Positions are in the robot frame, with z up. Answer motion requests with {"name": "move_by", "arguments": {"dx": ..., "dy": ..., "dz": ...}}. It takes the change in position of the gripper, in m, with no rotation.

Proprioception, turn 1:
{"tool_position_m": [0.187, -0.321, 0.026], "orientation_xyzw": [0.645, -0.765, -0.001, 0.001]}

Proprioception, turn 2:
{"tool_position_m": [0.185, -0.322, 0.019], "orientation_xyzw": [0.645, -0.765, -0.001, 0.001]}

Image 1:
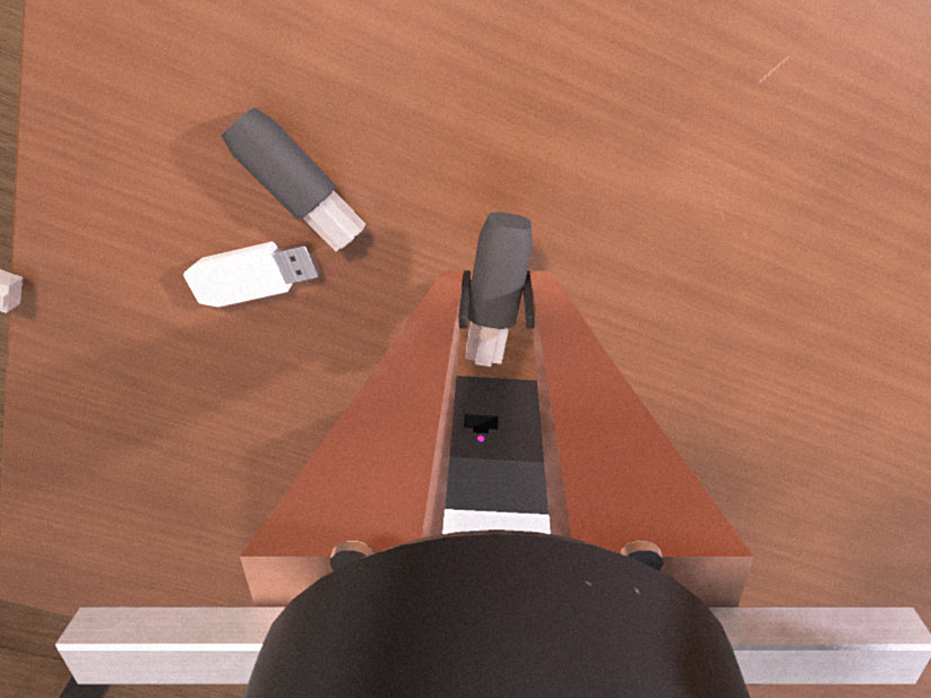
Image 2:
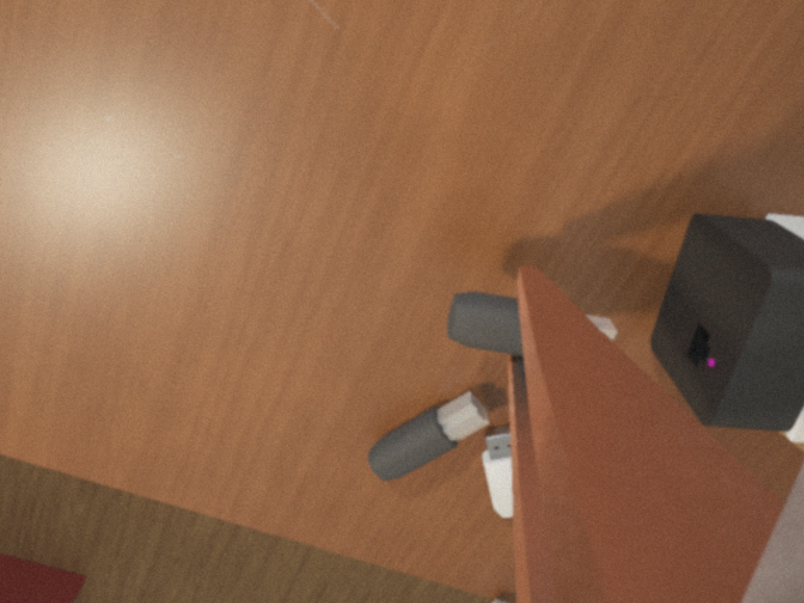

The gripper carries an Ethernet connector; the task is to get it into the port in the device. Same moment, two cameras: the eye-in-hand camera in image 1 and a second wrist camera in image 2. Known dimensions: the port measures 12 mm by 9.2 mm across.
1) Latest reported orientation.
[0.645, -0.765, -0.001, 0.001]
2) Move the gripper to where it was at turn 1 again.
{"name": "move_by", "arguments": {"dx": 0.002, "dy": 0.001, "dz": 0.007}}
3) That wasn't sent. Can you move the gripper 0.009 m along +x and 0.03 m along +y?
{"name": "move_by", "arguments": {"dx": 0.009, "dy": 0.030, "dz": 0.000}}
